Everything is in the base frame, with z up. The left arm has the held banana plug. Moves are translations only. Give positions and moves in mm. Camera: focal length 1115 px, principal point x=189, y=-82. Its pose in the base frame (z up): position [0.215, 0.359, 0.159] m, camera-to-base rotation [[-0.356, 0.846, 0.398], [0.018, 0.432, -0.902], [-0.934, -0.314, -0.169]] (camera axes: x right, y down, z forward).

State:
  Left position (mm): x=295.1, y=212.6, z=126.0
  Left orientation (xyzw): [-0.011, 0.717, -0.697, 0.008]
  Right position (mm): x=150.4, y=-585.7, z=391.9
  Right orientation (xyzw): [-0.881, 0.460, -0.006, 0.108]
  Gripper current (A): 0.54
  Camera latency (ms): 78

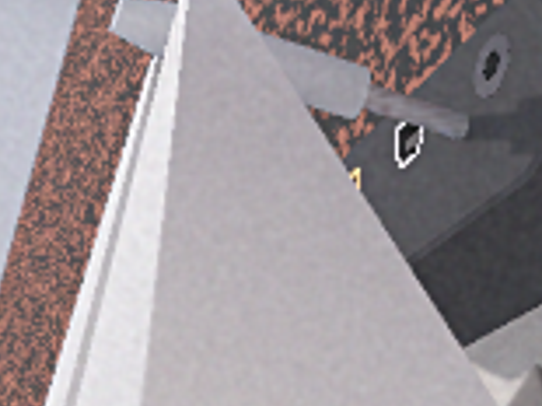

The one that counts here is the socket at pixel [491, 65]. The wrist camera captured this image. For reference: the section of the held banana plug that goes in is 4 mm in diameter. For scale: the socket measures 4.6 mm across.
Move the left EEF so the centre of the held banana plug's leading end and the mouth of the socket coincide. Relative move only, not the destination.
x=-9.9, y=-3.3, z=-0.2
